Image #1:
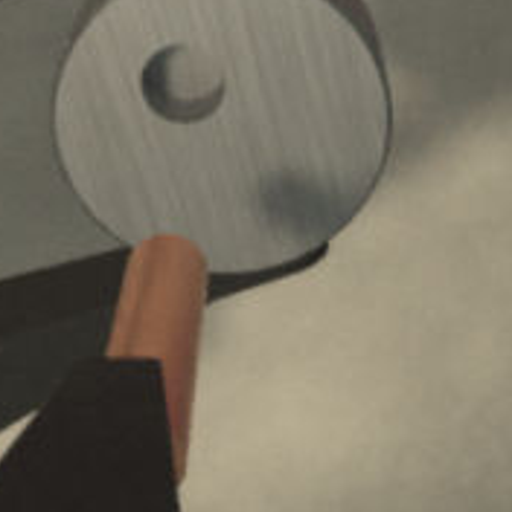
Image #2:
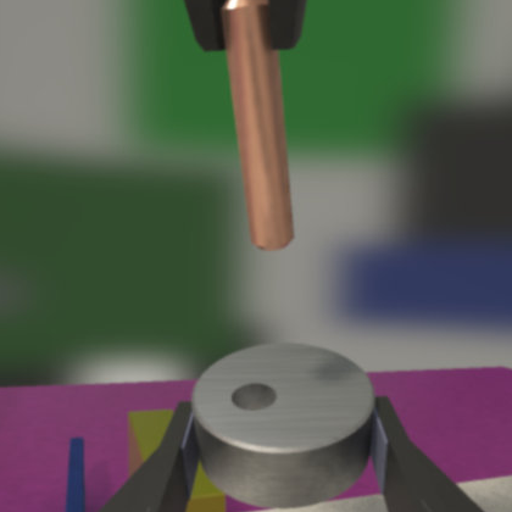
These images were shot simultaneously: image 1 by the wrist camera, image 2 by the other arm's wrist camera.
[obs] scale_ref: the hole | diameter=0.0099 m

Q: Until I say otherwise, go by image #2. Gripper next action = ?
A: Tilt the held peg's tail end 4.0 degrees right, pivoting on its tip. Shift the held peg 5.2 mm left and 1.4 mm to the far side. Then push it straight in.
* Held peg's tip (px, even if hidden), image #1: [168, 265]
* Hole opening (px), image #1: [183, 84]
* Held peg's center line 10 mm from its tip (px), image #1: [161, 310]
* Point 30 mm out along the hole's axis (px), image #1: [168, 195]
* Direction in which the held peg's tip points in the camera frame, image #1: [0.01, -0.44, 0.90]
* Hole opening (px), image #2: [254, 396]
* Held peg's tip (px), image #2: [273, 245]
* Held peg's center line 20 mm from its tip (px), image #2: [260, 126]
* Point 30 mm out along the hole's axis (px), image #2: [245, 267]
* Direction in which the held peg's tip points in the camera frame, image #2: [0.10, 0.85, 0.52]
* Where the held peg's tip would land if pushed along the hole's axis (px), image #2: [278, 399]
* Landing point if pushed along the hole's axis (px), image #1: [185, 127]

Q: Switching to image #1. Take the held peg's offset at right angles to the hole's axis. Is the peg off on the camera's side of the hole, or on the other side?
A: the other side

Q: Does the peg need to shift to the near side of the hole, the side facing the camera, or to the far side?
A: near

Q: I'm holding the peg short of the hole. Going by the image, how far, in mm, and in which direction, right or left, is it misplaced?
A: 0.9 mm, right

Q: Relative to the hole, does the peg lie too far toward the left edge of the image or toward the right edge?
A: It lies too far toward the right edge.
